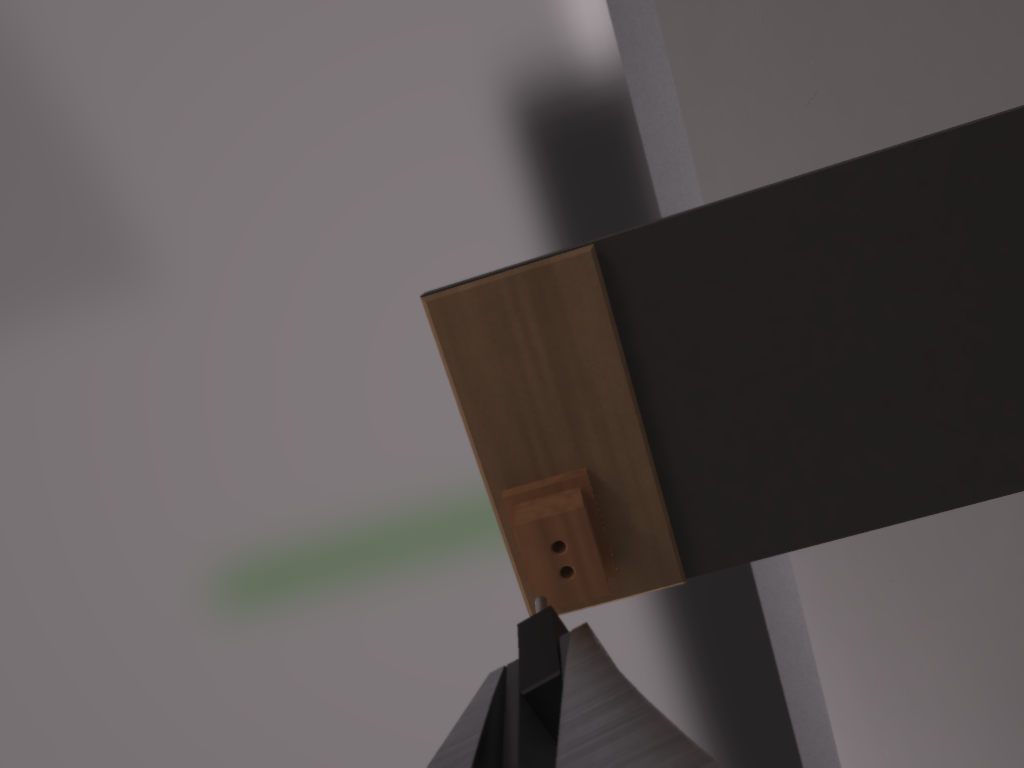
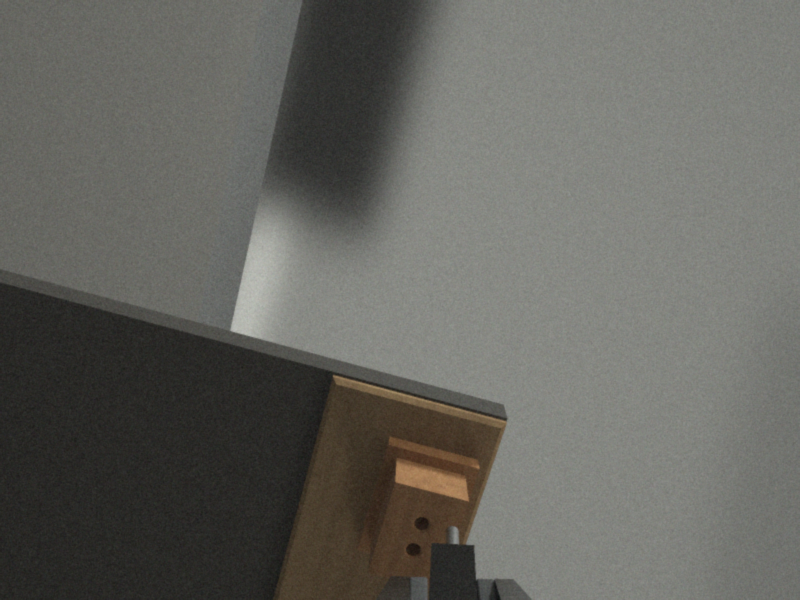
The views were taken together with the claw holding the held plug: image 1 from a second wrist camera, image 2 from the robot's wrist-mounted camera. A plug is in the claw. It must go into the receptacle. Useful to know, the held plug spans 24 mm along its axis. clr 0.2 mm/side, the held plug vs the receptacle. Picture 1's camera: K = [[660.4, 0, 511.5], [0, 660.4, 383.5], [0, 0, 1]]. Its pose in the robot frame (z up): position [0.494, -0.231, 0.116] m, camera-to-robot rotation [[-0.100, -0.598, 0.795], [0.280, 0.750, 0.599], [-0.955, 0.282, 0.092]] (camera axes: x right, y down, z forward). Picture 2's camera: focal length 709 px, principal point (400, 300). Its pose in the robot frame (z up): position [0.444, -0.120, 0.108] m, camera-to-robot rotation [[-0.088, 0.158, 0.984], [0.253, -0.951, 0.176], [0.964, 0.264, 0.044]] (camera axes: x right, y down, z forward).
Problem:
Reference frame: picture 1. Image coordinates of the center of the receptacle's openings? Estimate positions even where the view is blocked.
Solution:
(563, 560)
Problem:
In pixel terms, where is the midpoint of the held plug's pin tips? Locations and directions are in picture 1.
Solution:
(549, 613)
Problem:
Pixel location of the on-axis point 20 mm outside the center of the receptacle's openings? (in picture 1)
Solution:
(570, 629)
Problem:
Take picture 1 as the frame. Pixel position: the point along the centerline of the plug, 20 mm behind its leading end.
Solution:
(559, 694)
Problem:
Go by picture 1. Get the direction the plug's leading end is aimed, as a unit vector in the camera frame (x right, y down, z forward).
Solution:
[-0.02, -0.22, 0.98]
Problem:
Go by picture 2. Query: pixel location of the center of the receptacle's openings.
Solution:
(417, 537)
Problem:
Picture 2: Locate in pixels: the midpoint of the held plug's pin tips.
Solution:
(451, 546)
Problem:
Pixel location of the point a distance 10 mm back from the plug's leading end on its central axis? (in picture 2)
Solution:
(451, 587)
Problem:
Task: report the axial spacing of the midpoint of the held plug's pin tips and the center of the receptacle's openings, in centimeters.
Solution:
0.7 cm
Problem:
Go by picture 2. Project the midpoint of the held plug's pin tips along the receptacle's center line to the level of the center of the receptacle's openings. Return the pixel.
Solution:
(449, 520)
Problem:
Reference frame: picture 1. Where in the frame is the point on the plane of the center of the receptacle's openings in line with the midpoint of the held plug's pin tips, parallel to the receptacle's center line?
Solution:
(547, 588)
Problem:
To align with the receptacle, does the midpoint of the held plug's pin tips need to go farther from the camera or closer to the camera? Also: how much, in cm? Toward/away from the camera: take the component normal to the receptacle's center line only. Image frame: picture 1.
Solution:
Closer, 0.5 cm
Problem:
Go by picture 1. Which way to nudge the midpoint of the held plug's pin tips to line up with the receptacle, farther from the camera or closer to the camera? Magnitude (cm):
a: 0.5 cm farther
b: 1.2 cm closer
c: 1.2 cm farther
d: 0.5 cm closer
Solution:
d
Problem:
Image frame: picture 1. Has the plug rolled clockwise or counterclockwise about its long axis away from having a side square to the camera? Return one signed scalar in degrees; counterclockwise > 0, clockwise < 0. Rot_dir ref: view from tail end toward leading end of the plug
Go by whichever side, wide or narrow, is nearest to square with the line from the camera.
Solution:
24
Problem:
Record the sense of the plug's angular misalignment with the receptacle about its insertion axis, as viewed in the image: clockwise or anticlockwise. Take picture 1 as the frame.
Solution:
anticlockwise
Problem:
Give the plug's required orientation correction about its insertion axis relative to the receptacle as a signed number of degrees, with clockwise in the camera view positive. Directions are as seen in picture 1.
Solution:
15°
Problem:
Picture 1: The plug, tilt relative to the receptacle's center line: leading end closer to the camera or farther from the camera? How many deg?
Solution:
Farther, 1°
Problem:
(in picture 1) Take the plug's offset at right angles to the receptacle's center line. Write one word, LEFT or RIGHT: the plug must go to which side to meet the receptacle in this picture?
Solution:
RIGHT
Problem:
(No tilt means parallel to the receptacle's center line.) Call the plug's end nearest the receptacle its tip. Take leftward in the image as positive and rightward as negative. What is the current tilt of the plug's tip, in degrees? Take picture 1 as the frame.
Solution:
2°
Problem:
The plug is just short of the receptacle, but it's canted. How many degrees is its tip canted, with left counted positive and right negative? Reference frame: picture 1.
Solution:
+2°
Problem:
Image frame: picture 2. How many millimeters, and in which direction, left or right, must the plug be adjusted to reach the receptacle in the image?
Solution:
5 mm, left
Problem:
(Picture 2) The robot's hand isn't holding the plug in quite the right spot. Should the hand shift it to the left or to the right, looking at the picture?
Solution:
It should shift it to the left.
